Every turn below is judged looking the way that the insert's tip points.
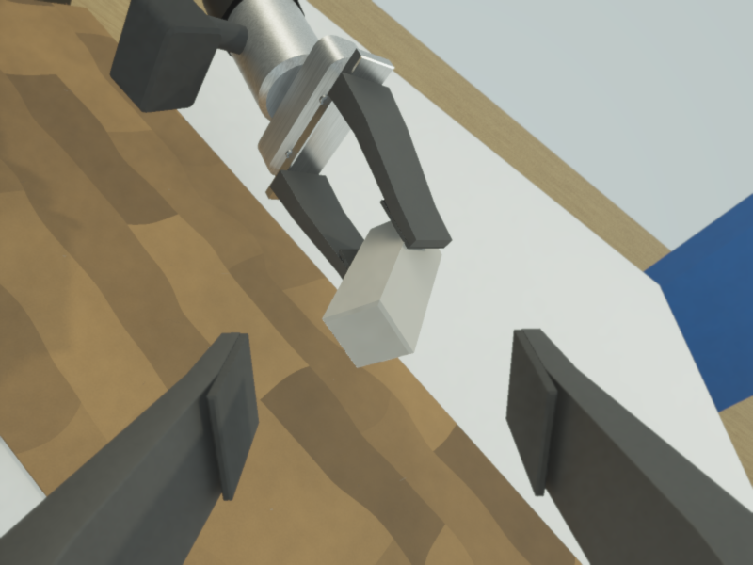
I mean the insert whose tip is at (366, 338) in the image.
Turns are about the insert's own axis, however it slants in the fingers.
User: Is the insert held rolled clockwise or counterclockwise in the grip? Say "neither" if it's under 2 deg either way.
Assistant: counterclockwise
